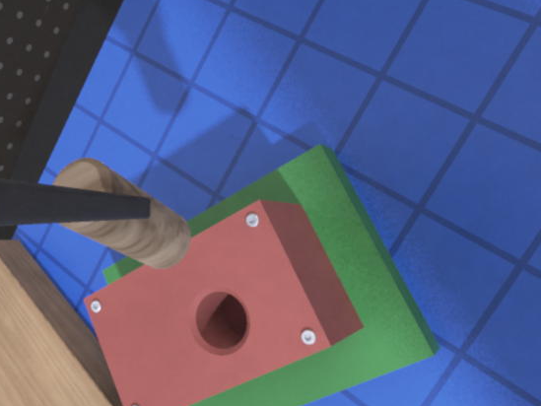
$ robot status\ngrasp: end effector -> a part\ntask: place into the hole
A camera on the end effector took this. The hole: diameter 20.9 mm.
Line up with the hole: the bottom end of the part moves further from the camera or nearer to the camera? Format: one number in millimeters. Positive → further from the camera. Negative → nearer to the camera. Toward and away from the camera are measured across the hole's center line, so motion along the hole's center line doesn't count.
-1.5

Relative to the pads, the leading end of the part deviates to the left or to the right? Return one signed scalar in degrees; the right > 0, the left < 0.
7.2

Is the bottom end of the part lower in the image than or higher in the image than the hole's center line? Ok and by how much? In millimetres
29.9 mm higher

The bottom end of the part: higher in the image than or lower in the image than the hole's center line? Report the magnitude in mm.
29.9 mm higher

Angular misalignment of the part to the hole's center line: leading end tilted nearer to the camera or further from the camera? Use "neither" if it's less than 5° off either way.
Further

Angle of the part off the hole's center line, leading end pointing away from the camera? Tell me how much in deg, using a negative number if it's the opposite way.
6.6

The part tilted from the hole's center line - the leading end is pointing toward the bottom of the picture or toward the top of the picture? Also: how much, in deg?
14.0° down
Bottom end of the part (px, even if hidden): [166, 241]
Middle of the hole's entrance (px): [218, 320]
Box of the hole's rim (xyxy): [193, 292, 244, 349]
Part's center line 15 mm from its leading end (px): [145, 229]
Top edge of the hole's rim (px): [213, 292]
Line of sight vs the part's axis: 29.8°
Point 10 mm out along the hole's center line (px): [206, 324]
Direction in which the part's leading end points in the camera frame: [0.44, 0.32, 0.84]
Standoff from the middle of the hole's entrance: 26.2 mm
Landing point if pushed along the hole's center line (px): [201, 240]
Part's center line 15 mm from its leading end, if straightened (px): [142, 242]
